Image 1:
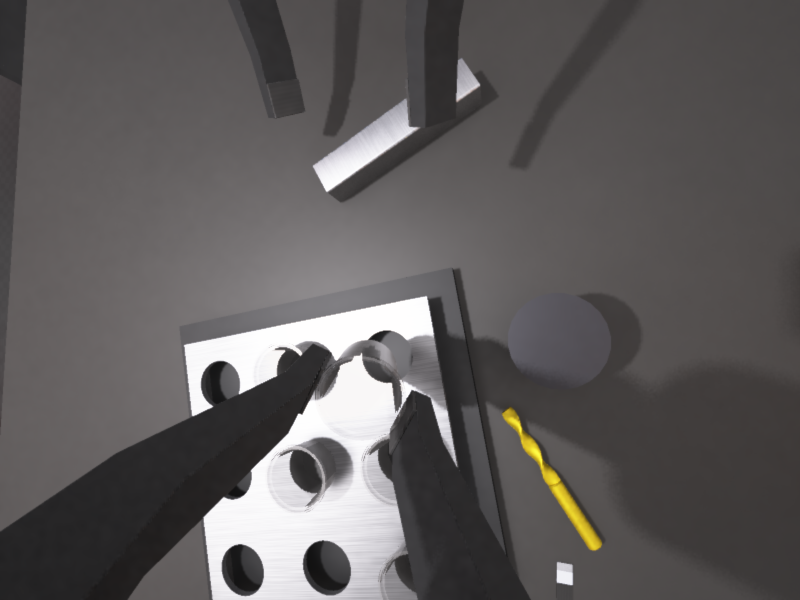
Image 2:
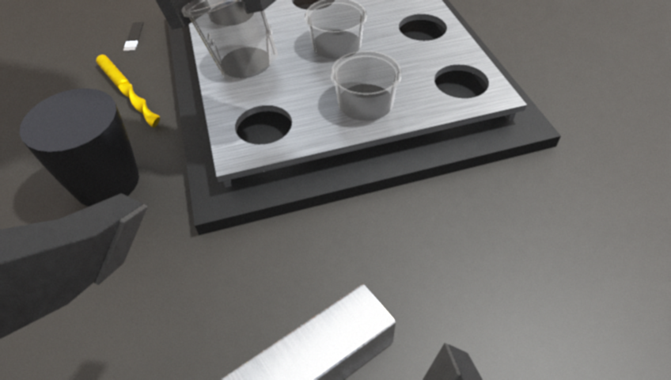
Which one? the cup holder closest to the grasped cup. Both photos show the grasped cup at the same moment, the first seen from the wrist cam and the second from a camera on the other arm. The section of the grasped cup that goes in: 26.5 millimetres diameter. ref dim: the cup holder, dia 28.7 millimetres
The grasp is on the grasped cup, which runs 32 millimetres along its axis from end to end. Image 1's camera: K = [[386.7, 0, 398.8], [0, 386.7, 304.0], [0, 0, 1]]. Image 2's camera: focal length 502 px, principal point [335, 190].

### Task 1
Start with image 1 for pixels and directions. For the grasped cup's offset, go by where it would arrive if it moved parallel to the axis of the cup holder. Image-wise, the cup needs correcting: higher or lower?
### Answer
Higher
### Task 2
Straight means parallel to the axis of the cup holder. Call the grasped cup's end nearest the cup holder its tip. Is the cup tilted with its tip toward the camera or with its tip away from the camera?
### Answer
It's tilted 10° with its tip away from the camera.
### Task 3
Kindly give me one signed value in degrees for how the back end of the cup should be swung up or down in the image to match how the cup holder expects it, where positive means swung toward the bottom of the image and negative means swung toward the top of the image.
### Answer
-20°
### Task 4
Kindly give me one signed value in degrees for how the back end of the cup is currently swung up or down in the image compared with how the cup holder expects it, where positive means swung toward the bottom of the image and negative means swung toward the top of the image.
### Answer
+20°
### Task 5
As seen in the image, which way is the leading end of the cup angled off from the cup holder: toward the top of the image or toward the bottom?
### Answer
top
